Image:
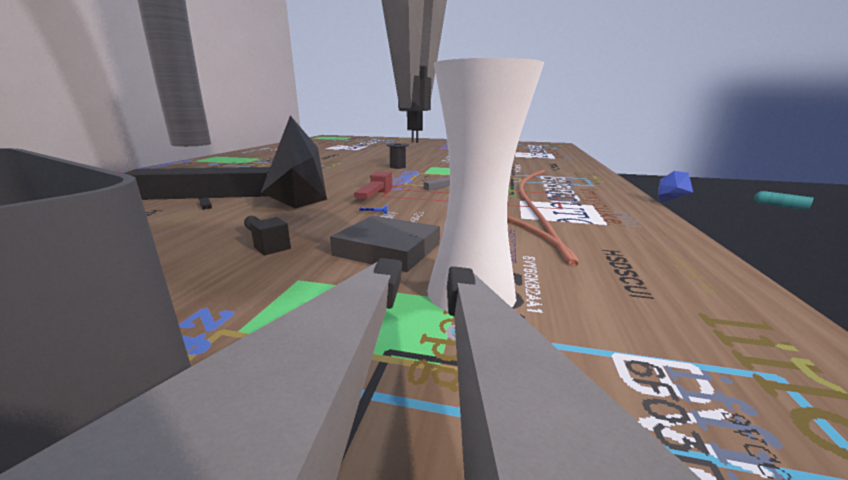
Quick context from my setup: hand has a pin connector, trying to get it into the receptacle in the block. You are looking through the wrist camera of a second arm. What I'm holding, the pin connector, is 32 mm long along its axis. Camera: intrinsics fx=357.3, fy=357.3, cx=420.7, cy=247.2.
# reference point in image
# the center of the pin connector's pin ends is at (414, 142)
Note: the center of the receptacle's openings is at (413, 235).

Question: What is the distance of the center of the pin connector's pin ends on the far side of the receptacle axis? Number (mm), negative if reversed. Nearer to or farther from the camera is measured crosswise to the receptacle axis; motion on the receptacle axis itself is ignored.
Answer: -0.9
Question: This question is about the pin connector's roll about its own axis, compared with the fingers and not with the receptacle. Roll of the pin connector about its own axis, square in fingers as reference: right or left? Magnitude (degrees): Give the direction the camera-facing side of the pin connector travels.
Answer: Unclear from this view: somewhere between 62 deg left and 8 deg left. I'd look again from closer, or from another side.
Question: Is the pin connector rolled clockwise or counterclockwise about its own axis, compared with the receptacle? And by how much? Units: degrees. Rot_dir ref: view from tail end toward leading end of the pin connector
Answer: Hard to tell from this view: somewhere between 44 deg clockwise and 9 deg counterclockwise. I'd look again from closer, or from another side.
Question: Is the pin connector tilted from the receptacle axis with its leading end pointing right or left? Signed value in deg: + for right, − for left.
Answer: 0
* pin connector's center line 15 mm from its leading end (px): (414, 114)
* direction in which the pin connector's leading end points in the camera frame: [-0.01, 0.92, 0.38]
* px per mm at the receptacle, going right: 1.6
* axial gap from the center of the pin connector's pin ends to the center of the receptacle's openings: 56.0 mm
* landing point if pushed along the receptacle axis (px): (414, 236)
